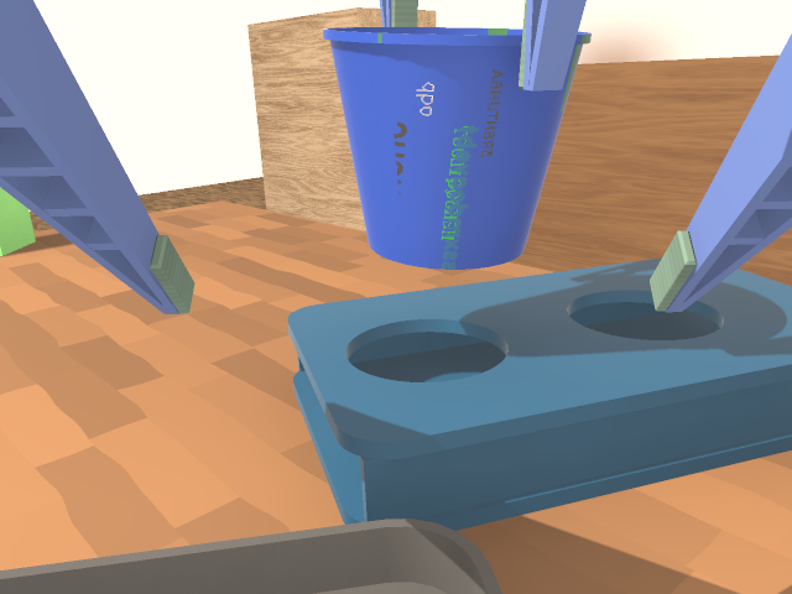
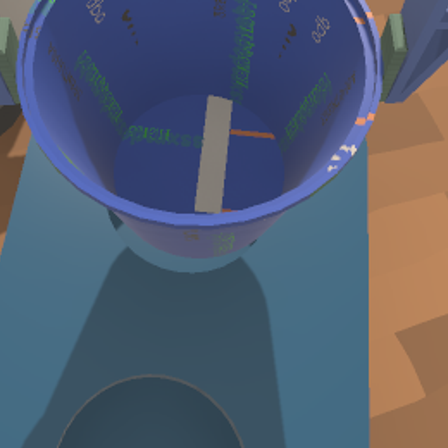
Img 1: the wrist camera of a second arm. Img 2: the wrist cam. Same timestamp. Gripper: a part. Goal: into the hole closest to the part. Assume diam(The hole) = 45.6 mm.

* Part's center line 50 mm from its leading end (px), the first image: [454, 46]
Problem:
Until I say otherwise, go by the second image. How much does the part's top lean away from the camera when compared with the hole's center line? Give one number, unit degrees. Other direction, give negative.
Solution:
-2
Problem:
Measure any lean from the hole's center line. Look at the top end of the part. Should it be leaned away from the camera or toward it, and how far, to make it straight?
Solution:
Away from the camera, 2 degrees
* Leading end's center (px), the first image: [446, 242]
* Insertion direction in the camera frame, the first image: [0.04, 0.95, 0.31]
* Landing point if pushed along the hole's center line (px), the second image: [188, 214]
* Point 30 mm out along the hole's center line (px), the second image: [198, 143]
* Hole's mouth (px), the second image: [188, 190]
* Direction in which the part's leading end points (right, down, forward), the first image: [-0.01, 0.92, 0.39]
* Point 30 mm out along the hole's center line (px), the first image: [423, 243]
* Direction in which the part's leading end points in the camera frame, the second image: [0.03, 0.49, 0.87]
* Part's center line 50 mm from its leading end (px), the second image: [198, 60]
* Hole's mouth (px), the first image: [426, 347]
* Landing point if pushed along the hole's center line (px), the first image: [447, 342]
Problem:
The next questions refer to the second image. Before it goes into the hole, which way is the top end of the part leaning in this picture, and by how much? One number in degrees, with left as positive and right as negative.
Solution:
5°
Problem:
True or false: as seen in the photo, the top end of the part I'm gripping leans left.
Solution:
True
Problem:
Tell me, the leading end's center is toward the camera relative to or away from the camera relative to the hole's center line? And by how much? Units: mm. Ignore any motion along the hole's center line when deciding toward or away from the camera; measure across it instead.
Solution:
Toward, 7 mm
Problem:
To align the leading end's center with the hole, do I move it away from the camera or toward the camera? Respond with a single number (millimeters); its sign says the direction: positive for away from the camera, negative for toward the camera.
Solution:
7
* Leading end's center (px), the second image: [198, 170]
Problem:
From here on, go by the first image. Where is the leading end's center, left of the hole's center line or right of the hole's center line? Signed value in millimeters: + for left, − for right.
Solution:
-6
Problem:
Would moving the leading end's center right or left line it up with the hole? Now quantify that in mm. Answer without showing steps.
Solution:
Left, 6 mm
